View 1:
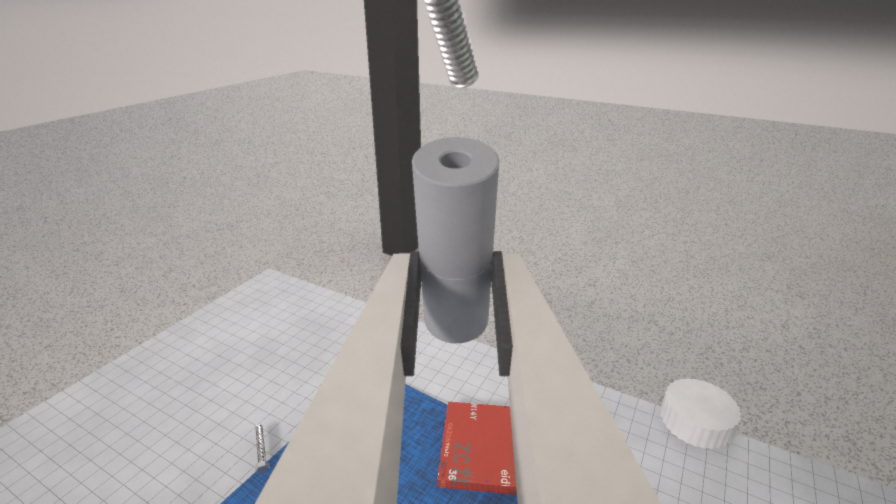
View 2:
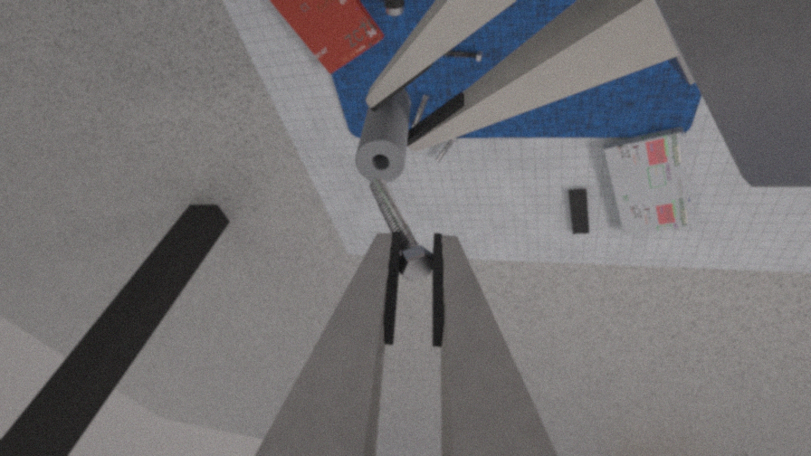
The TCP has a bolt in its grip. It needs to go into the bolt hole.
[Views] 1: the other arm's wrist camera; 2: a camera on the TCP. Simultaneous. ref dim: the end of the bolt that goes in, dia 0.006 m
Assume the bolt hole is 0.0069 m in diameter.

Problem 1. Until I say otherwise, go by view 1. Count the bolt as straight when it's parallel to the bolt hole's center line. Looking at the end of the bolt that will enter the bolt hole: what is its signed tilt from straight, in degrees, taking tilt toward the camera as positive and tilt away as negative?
-16°
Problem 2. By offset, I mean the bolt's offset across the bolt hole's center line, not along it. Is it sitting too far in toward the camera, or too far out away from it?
Too far in toward the camera
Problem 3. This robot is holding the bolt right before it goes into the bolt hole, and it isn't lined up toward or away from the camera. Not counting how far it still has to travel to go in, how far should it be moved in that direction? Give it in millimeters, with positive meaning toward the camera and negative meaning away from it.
-3 mm
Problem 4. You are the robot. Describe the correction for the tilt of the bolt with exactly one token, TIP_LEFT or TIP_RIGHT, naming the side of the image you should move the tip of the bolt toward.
TIP_LEFT
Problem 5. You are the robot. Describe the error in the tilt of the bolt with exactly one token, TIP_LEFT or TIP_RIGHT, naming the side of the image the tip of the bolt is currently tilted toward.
TIP_RIGHT
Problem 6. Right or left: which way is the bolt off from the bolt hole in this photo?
It's off to the right.
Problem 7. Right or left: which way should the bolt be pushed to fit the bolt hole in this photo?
It should be pushed to the left.
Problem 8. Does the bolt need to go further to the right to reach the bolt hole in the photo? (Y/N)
N
